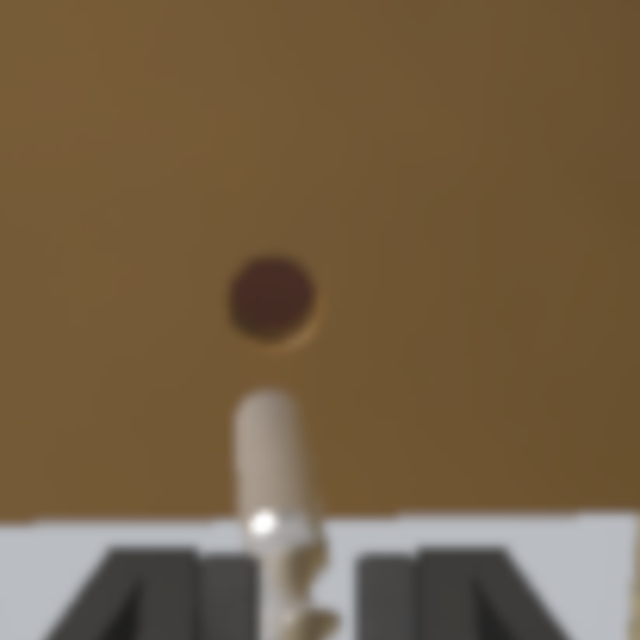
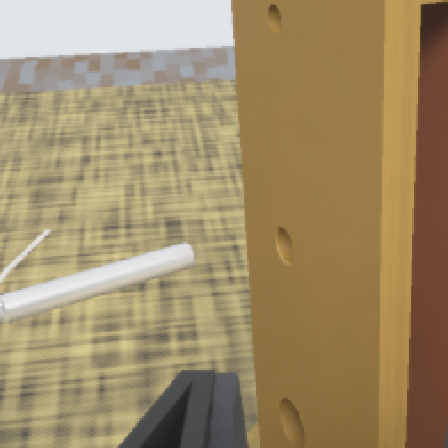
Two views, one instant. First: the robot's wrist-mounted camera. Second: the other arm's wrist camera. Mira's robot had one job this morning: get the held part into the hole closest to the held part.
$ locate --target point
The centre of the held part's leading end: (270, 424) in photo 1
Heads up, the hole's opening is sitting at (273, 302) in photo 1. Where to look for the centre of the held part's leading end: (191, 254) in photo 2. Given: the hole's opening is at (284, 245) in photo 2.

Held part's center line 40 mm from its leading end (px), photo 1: (294, 619)
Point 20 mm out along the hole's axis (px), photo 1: (273, 376)
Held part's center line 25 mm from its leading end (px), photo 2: (31, 301)
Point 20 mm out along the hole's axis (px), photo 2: (164, 275)
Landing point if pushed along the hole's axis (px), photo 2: (271, 234)
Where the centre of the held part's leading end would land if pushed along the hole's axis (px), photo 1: (270, 368)
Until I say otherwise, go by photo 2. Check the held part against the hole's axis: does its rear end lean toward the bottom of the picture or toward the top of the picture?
Down
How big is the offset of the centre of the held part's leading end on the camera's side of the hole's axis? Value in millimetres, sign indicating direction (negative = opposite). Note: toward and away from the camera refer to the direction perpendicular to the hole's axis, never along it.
-3.7
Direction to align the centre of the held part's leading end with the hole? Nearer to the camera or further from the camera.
Nearer
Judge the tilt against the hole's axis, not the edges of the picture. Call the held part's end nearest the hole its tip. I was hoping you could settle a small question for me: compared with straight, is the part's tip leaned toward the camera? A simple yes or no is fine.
No
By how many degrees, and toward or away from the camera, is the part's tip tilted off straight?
2 degrees, away from the camera.
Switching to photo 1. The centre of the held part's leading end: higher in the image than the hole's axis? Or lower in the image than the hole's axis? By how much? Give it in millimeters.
Lower, 4.2 mm
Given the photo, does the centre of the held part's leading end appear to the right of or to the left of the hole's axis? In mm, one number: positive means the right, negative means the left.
-0.2
